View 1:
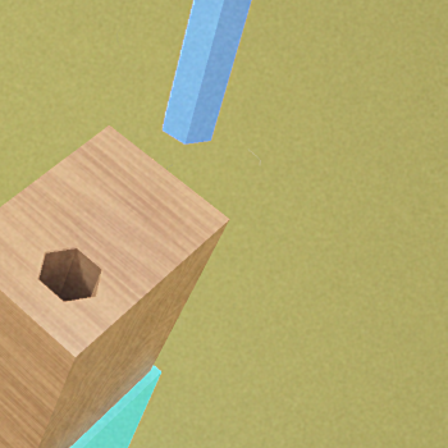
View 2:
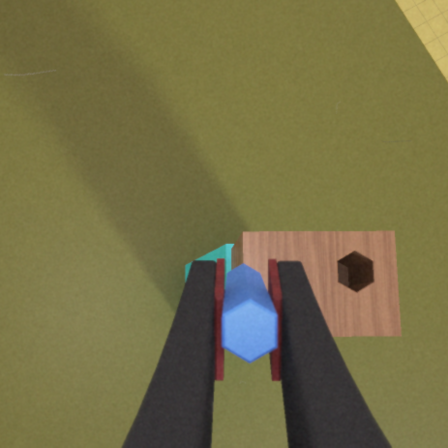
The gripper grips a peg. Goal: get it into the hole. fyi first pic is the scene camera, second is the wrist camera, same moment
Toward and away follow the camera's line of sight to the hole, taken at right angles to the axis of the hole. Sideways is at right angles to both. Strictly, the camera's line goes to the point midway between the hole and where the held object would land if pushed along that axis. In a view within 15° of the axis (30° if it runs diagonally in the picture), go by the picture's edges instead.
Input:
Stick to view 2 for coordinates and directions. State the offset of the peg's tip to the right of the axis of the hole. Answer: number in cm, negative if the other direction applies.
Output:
-3.4

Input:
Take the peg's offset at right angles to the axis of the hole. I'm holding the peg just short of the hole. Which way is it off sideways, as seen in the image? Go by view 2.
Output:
Left.

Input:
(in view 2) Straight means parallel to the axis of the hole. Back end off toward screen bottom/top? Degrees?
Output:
Toward screen bottom, 8°

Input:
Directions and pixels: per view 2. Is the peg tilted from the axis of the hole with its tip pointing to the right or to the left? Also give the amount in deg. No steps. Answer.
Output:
Right, 4°

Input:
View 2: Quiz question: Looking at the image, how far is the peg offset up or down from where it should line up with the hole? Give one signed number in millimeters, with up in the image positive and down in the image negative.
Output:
-4 mm

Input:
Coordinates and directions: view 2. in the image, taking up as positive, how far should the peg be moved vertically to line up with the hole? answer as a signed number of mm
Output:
+4 mm

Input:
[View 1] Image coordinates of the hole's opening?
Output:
(70, 273)

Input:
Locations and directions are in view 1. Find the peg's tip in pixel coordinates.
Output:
(187, 128)

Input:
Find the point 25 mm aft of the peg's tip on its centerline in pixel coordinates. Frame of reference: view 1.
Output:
(217, 18)

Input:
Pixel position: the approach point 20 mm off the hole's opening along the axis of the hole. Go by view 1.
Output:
(95, 206)

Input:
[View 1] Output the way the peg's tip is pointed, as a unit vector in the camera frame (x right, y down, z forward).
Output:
[-0.06, 0.74, 0.67]

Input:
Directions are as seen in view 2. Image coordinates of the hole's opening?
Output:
(355, 271)

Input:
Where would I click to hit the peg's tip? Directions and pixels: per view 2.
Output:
(243, 282)

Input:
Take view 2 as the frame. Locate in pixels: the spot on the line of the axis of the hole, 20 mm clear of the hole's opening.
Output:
(373, 266)

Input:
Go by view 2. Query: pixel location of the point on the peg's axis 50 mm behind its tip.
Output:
(246, 308)

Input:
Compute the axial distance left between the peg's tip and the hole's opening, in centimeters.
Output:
1.2 cm

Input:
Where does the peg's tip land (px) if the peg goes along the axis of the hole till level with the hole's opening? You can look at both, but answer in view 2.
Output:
(240, 284)

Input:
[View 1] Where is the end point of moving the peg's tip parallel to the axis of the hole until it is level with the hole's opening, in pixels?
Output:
(170, 168)

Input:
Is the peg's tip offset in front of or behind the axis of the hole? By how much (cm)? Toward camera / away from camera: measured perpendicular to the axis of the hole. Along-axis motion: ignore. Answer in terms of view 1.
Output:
Behind, 3.3 cm

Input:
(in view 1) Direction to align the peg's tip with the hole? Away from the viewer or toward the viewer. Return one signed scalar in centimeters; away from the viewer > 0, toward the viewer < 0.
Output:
-3.3
